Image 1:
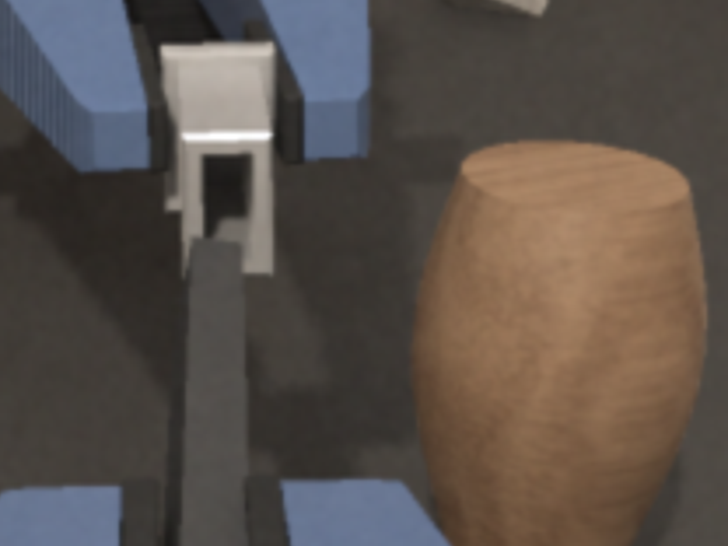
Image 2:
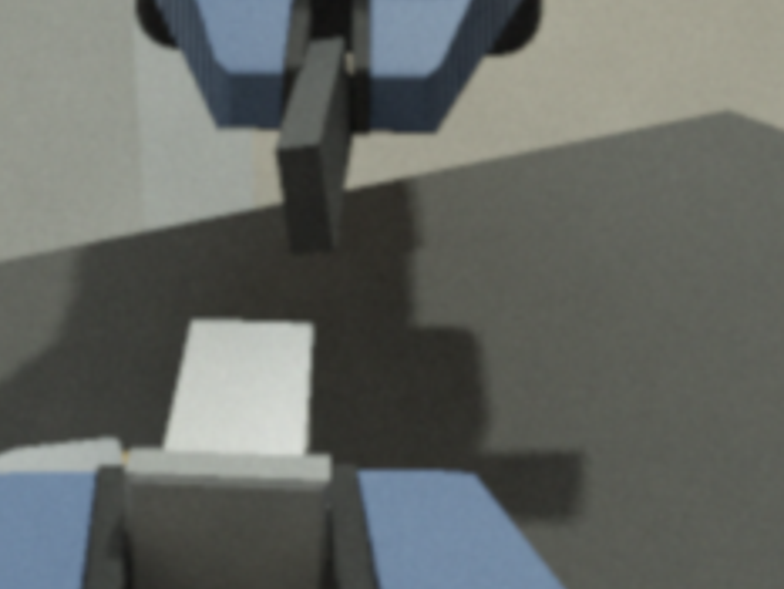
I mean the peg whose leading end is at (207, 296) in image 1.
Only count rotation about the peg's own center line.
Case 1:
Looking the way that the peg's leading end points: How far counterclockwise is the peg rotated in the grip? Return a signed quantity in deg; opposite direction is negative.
-10
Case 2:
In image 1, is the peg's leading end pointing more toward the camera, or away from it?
Away
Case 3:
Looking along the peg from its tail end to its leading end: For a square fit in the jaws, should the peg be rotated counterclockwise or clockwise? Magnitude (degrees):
10° counterclockwise
